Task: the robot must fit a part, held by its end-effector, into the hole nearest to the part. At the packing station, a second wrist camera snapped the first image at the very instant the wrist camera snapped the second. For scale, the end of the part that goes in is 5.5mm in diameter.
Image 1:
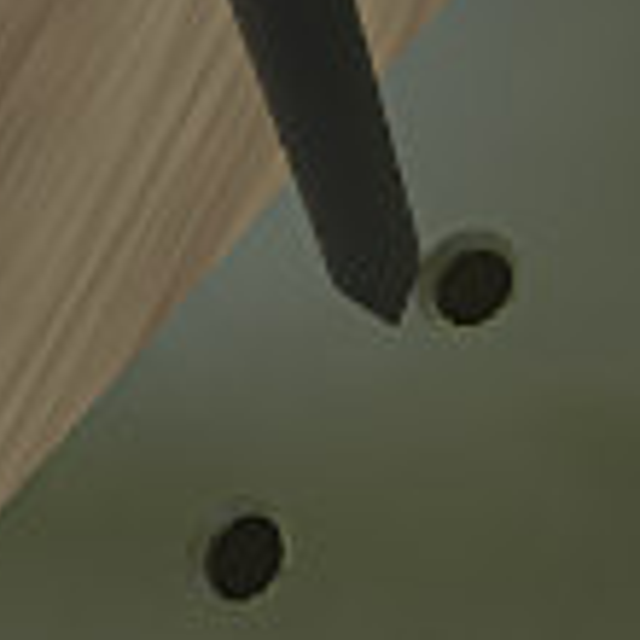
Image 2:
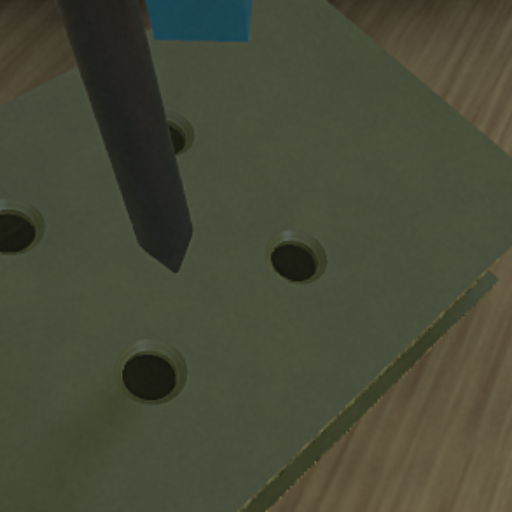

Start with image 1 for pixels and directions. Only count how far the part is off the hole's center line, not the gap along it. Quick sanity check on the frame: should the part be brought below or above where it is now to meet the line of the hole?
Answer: Above
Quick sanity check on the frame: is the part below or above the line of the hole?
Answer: Below
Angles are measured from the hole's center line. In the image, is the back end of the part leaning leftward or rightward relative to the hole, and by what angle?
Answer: Rightward, 16°
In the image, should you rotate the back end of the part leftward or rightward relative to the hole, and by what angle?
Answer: Leftward, 16°
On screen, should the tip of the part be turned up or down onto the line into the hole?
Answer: up
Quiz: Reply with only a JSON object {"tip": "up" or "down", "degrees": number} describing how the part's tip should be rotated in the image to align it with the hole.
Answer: {"tip": "up", "degrees": 7}
